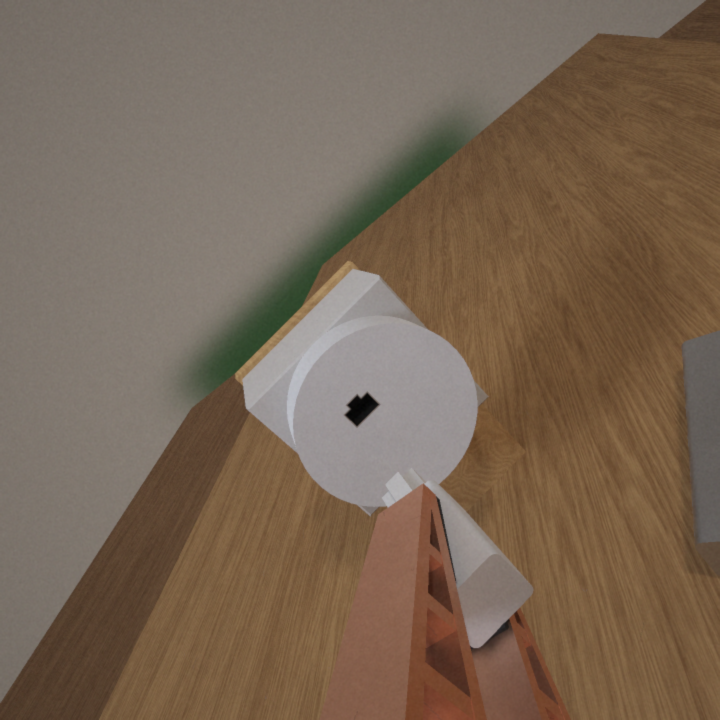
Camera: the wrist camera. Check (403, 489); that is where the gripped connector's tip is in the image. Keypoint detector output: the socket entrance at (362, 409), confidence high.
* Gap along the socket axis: 59.6 mm
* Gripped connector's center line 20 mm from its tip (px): (432, 528)
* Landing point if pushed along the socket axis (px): (353, 418)
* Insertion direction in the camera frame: [-0.24, -0.22, 0.94]
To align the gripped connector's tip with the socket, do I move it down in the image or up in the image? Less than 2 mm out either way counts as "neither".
Up
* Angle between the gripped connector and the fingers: 18 degrees
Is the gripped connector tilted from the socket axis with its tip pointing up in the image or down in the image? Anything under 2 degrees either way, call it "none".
none
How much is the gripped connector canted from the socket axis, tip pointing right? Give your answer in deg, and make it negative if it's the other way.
-1
